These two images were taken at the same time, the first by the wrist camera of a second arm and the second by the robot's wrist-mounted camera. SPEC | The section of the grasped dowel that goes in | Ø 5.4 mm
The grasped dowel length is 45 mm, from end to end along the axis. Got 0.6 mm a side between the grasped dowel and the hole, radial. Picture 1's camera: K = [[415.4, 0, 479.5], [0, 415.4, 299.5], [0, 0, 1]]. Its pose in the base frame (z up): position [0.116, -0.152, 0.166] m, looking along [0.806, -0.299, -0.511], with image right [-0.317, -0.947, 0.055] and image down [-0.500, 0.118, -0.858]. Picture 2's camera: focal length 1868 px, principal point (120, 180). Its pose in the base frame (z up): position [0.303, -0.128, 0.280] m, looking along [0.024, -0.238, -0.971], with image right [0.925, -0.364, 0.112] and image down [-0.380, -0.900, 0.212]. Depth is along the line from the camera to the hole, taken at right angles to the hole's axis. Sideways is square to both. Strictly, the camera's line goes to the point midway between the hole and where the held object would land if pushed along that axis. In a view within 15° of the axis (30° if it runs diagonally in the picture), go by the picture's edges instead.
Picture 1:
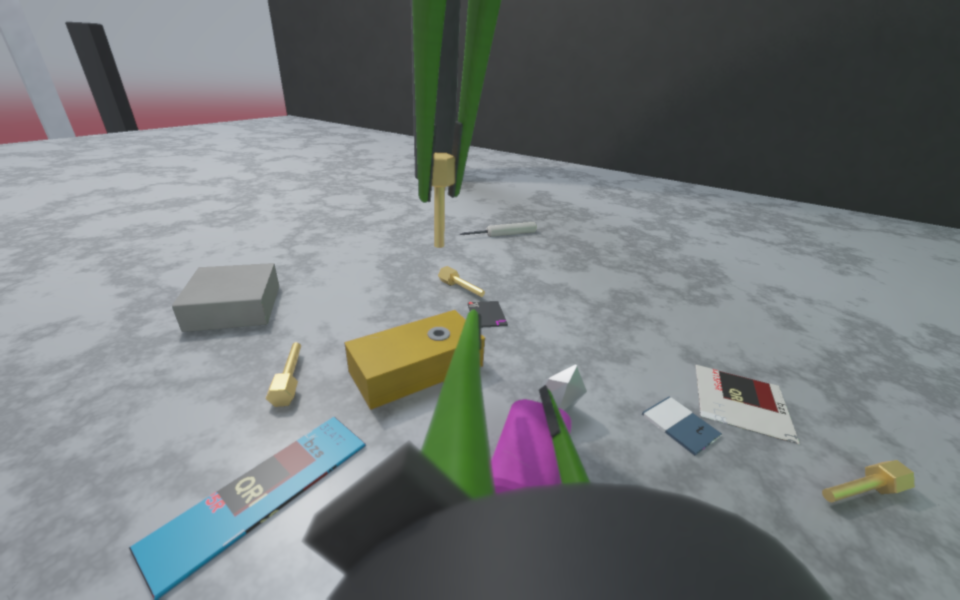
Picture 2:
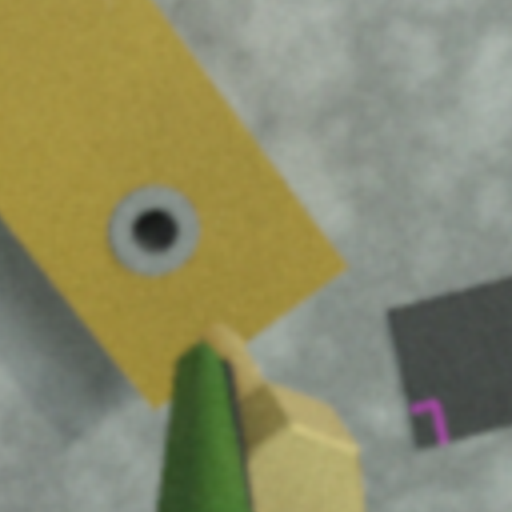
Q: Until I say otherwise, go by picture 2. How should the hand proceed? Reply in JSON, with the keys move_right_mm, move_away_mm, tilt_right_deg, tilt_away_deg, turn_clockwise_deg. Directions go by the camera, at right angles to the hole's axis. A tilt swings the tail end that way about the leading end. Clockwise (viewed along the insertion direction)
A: {"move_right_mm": 0.0, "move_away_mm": 0.0, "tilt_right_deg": 0, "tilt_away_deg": 0, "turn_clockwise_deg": 0}
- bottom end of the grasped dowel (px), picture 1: (439, 245)
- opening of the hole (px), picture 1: (438, 332)
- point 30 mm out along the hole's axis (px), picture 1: (439, 288)
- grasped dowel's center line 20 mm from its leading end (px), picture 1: (439, 208)
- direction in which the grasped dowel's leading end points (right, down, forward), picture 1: [-0.05, 0.86, 0.51]
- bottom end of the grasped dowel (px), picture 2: (217, 347)
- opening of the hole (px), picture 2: (154, 232)
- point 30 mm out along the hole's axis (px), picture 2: (185, 288)
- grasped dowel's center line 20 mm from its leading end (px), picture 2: (249, 405)
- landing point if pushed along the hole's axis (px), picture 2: (154, 231)
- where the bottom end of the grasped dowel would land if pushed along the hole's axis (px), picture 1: (438, 332)
